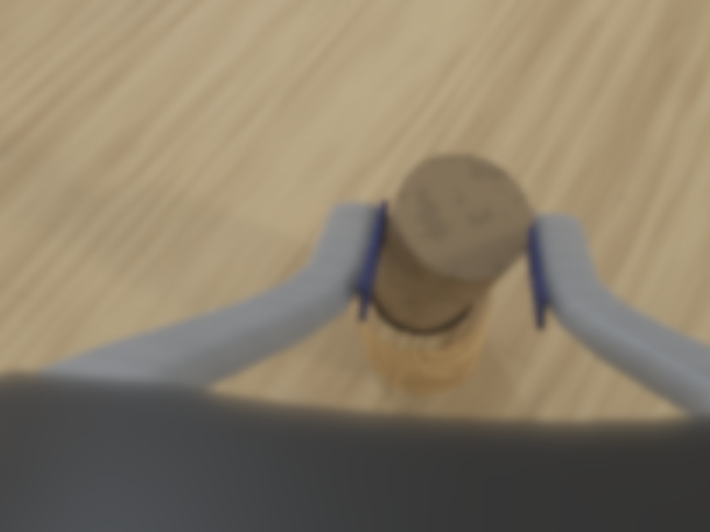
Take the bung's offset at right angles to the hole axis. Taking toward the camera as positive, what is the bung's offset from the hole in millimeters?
2.9 mm

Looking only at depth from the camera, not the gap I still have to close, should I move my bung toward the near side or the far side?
Toward the far side.

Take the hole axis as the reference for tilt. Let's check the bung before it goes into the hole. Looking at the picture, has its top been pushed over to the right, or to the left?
Right
